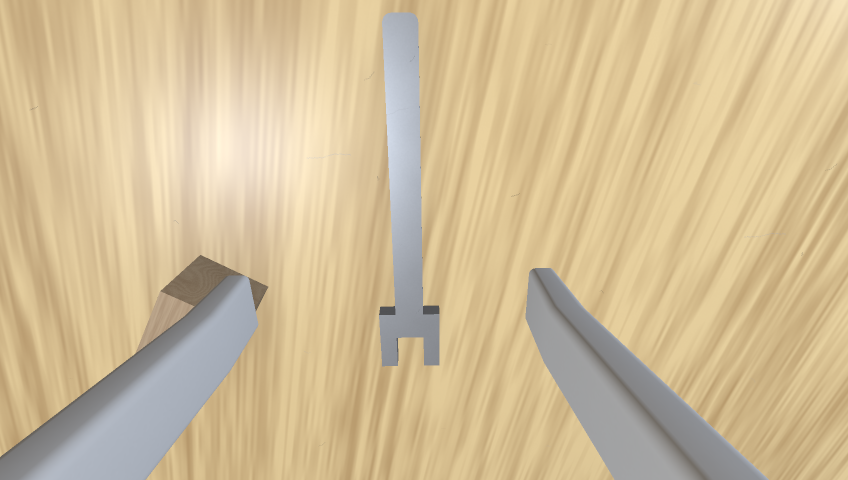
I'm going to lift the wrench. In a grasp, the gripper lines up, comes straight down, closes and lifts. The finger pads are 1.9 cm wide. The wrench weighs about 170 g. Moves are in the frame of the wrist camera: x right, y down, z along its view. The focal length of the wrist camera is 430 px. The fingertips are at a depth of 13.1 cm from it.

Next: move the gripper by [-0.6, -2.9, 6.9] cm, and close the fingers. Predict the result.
It's held firmly, and lifts cleanly.

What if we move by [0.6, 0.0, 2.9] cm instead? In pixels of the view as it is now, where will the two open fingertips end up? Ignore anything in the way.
[299, 291] and [523, 285]

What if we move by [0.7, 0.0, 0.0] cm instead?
[276, 302] and [549, 295]

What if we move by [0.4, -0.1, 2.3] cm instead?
[291, 289] and [523, 283]

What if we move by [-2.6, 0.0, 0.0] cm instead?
[167, 302] and [440, 295]

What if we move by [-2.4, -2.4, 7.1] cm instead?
[263, 229] and [440, 225]

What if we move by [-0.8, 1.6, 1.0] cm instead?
[241, 346] and [496, 339]

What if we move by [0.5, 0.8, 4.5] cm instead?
[309, 305] and [512, 300]

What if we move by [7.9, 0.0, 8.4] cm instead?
[478, 278] and [645, 274]
